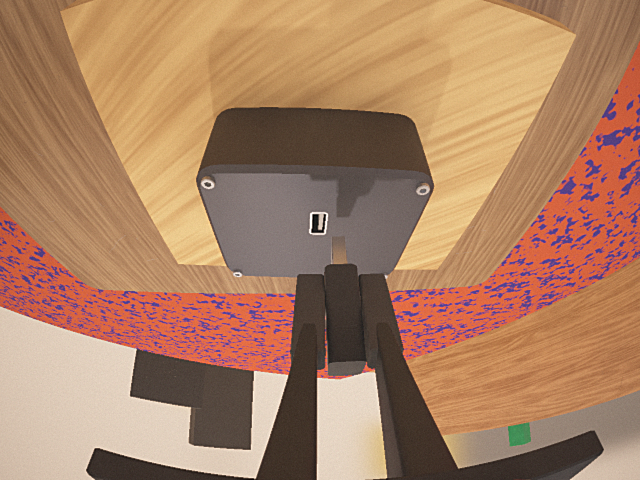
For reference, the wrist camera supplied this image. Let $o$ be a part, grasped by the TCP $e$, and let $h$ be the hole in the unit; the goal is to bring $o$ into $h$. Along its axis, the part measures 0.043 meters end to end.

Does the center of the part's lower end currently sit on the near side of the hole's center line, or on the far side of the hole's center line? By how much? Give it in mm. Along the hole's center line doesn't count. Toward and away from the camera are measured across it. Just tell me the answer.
Far side, 1 mm

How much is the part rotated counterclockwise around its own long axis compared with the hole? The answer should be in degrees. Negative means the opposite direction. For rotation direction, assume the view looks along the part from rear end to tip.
3

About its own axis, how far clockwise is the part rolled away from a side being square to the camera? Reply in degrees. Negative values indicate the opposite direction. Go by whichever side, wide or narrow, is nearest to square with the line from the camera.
5

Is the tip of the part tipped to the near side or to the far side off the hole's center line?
Far side

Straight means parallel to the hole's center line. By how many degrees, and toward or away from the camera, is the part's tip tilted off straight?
4 degrees, away from the camera.

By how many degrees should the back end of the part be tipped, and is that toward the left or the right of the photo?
2°, toward the left.

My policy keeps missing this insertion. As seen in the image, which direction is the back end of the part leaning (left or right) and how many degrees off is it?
Right, 2 degrees

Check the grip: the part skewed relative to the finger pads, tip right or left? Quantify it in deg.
Left, 2°

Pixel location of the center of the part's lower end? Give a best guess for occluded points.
(337, 246)

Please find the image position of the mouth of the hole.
(318, 223)

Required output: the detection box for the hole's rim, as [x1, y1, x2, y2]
[310, 213, 326, 233]

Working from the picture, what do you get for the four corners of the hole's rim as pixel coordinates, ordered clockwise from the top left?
(312, 213), (326, 213), (324, 233), (310, 233)

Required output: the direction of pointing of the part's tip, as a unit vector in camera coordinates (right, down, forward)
[-0.03, -0.80, 0.61]

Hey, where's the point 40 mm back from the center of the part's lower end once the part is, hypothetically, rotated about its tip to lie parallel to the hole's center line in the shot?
(341, 361)

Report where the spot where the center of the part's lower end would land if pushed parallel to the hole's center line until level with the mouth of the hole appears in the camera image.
(336, 224)
